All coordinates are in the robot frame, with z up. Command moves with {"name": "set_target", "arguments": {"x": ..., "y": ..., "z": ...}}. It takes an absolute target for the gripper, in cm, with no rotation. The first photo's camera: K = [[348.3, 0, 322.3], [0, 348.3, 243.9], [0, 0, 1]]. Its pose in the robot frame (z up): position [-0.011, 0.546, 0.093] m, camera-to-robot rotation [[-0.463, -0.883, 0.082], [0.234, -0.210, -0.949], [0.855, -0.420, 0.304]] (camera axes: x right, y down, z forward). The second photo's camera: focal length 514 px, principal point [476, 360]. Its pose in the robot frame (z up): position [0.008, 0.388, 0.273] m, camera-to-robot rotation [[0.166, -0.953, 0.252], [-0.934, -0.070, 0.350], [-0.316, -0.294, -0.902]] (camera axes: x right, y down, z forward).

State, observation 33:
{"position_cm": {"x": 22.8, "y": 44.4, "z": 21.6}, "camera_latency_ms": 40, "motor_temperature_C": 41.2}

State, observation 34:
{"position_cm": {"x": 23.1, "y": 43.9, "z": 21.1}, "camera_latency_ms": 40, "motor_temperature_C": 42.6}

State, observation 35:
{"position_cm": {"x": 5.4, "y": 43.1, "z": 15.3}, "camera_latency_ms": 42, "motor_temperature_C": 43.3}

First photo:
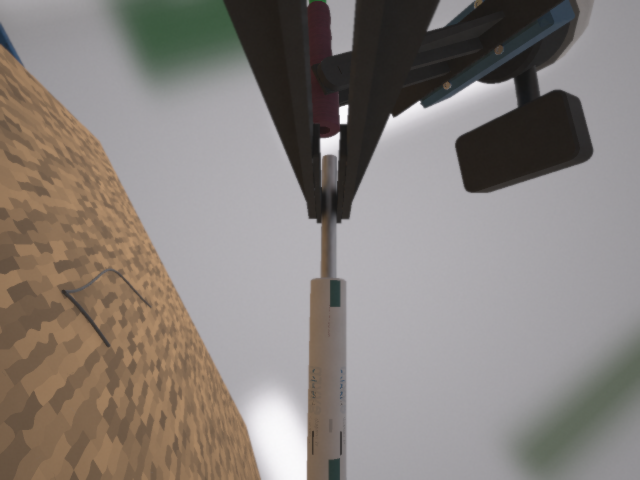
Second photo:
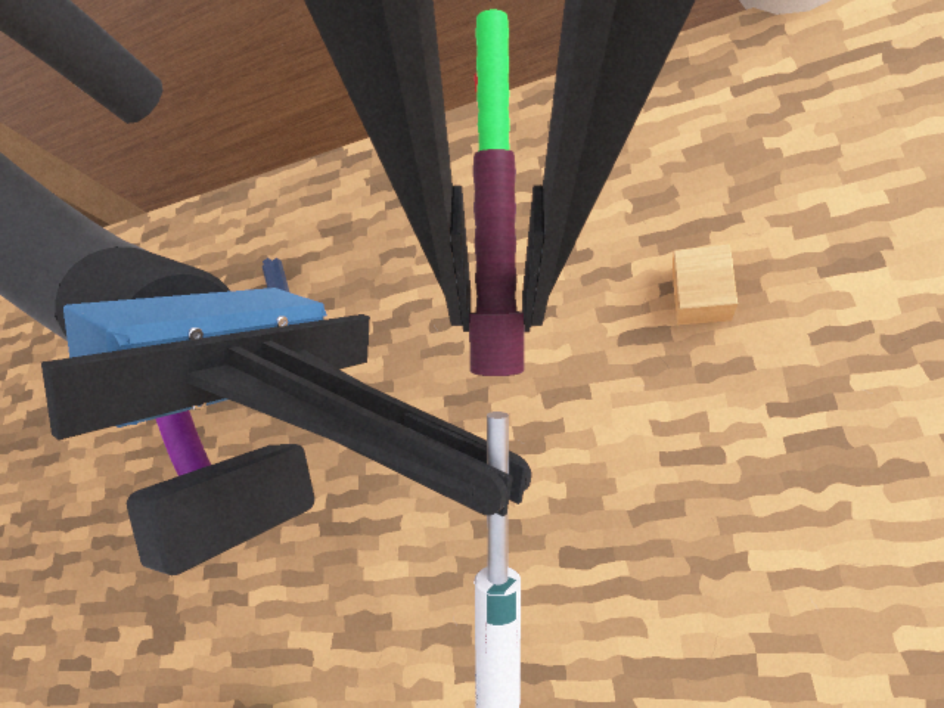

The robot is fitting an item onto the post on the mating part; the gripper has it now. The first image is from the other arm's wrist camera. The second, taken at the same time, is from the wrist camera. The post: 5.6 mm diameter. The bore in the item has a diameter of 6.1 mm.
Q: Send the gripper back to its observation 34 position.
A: {"name": "set_target", "arguments": {"x": 23.1, "y": 43.9, "z": 21.1}}
